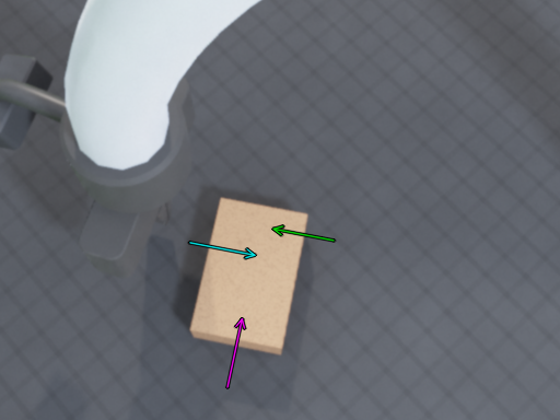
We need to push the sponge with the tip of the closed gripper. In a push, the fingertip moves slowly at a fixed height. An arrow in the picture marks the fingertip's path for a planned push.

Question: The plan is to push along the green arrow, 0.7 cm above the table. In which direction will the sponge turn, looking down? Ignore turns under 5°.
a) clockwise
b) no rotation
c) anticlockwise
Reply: c
